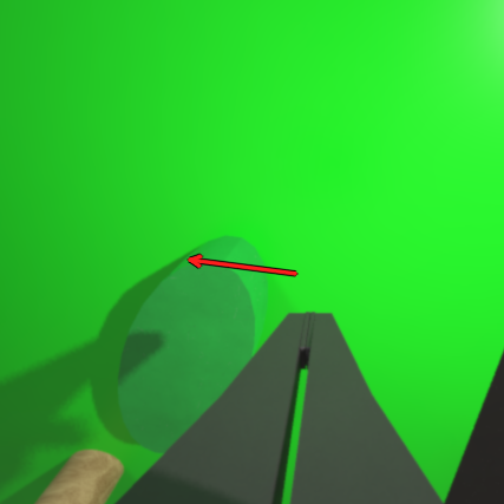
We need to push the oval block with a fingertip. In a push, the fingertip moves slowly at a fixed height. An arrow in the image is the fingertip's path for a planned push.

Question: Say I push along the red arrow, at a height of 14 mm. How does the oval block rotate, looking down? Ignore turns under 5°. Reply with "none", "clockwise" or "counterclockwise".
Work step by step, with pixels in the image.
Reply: The push goes from (295, 273) to (190, 259).
In the image, it goes mostly left.
The center of mass is at (195, 353). Projected to the push's height, it's at (198, 347).
The push's line passes above the center of mass.
Pushing left, above the center of mass, turns it counterclockwise.
Answer: counterclockwise
